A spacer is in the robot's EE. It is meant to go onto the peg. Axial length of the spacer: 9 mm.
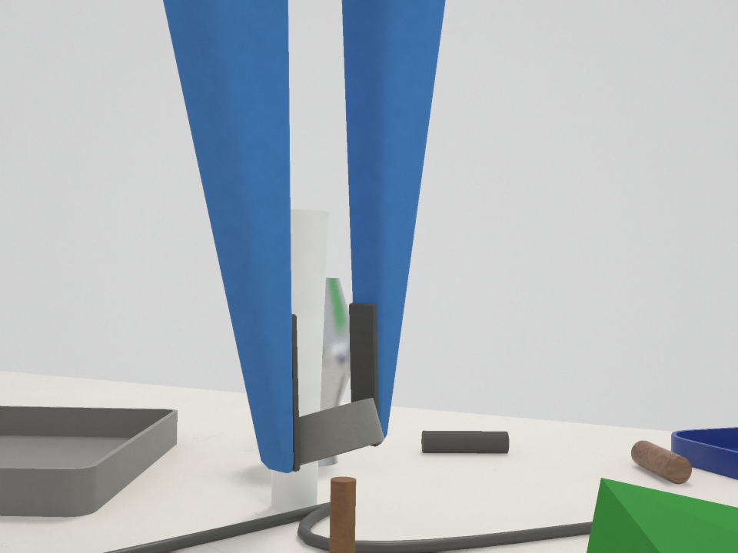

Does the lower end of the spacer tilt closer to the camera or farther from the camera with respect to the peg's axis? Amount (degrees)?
10 degrees closer
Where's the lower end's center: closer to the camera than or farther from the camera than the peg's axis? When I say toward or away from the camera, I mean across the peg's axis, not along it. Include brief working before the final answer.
Lower end at (332, 455), peg at (343, 479)
Gap along the axis ≈ 12.5 mm
Pushed straight on, it lands at (331, 514)
Its miss has a component of 35.2 px closer to the camera
Scale that way ≈ 1.04 px/mm
Offset = 35.2 / 1.04 = 33.8 mm
=> closer
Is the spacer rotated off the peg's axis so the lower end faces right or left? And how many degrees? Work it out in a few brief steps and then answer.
Lower end at (332, 455)
10 mm back along its center line: (319, 409)
If it were straight, that would be at (333, 407)
The difference has a component of 13.3 px left
At about 4.72 px/mm, that's 13.3 / 4.72 = 2.8 mm
Its back end leans asin(2.8 / 10) = 16° that way, so its lower end points right
=> 16 degrees right
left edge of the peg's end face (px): (330, 479)
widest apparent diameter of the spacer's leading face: 110 px
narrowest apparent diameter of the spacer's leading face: 3 px
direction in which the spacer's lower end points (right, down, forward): [0.27, 0.95, -0.16]
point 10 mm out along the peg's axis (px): (344, 439)
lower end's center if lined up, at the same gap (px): (344, 429)
